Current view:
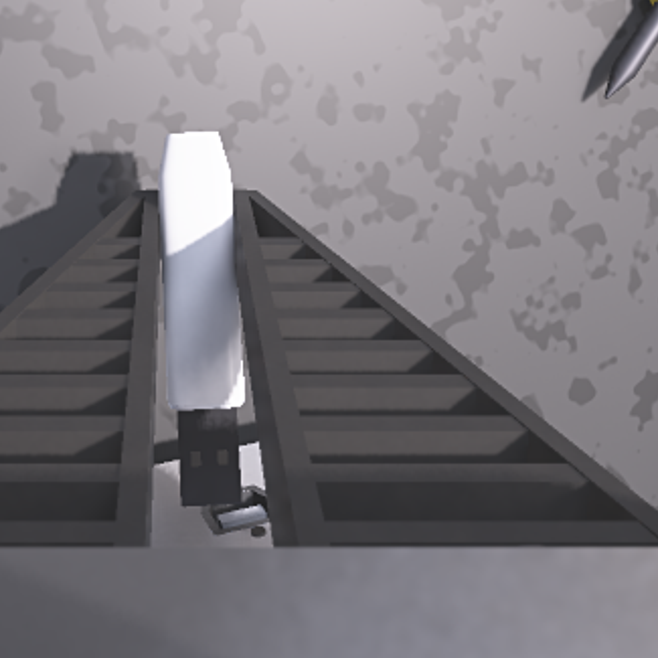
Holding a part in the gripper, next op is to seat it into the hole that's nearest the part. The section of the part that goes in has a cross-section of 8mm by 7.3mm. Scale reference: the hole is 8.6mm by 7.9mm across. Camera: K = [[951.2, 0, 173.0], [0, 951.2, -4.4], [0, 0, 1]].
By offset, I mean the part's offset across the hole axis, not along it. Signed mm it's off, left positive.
3.9 mm
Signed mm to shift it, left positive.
-3.9 mm
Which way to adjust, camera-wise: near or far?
Far.
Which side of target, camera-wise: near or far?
Near.
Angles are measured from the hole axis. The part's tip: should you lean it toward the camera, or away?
away
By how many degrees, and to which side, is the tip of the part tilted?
1.8° to the left
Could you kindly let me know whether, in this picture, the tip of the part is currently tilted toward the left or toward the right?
The tip is tilted toward the left.
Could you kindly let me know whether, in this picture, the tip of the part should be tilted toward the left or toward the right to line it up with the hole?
The tip should be tilted toward the right.
